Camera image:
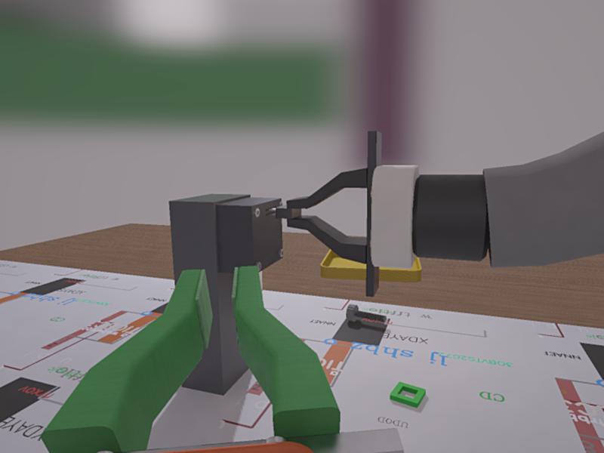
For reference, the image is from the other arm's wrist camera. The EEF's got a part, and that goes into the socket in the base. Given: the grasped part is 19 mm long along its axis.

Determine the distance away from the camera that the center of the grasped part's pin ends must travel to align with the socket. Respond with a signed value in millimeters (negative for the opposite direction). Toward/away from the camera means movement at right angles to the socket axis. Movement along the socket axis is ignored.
-0.1
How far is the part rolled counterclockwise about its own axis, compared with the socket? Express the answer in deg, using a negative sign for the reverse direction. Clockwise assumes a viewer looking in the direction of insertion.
0
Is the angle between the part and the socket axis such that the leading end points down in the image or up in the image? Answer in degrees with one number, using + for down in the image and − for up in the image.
0
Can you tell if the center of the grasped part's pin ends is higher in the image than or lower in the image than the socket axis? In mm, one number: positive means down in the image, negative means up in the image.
0.0
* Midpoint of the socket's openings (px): (271, 210)
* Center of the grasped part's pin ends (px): (273, 211)
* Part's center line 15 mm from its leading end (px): (291, 211)
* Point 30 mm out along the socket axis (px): (307, 212)
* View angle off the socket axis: 66°
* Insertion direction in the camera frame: [-0.94, -0.04, 0.33]
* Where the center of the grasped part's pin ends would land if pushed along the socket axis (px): (271, 210)
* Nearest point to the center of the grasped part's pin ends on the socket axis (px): (273, 211)
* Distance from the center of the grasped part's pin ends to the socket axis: 0.1 mm
